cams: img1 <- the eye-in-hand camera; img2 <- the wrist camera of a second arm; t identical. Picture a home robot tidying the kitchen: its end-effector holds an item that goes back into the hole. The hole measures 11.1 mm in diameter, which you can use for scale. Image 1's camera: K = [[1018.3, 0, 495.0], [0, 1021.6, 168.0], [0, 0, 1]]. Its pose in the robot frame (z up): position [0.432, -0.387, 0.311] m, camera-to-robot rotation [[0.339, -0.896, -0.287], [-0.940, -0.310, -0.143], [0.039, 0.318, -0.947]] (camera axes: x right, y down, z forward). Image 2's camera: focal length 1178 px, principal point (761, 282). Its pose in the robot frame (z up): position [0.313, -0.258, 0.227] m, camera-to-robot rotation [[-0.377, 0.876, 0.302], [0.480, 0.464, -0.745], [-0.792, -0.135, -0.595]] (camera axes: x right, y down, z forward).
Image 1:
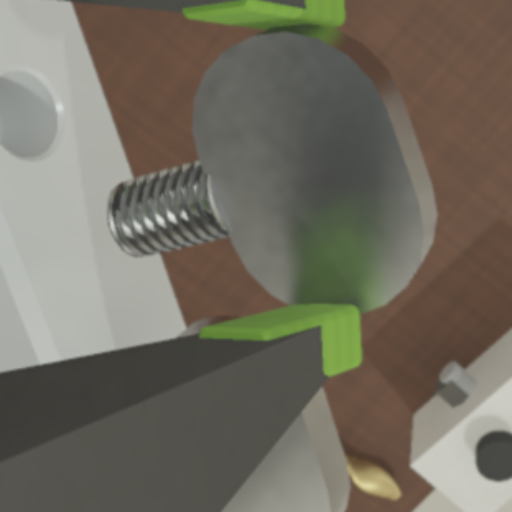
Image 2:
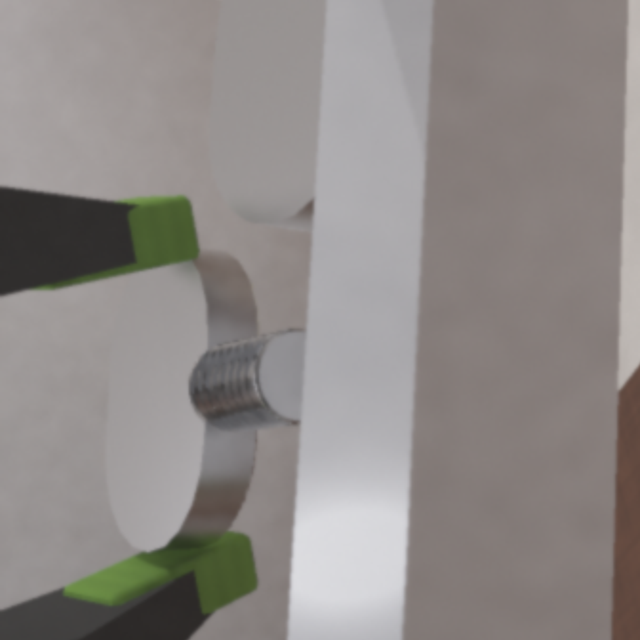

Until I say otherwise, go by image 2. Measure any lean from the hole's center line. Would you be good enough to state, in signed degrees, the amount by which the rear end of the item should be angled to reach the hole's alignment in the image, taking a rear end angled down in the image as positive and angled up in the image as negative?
-4°
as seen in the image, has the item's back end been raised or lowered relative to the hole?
it's been lowered.
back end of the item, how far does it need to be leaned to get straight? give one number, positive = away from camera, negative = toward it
-7°
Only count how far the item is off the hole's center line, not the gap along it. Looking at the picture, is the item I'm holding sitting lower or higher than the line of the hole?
higher
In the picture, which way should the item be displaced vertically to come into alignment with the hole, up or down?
Down
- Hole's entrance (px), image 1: (27, 113)
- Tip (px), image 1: (131, 219)
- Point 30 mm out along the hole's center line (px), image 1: (225, 75)
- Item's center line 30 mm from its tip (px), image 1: (347, 164)
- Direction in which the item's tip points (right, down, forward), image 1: [-0.93, 0.23, 0.28]
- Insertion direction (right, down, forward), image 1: [-0.92, 0.12, 0.37]
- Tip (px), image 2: (301, 375)
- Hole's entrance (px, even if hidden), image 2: (379, 533)
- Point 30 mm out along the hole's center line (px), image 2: (195, 517)
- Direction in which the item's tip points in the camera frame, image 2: [0.77, -0.14, -0.62]
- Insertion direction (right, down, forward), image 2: [0.84, -0.06, -0.53]
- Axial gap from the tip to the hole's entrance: 1.12 cm
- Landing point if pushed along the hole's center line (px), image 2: (375, 373)
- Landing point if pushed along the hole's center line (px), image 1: (61, 229)
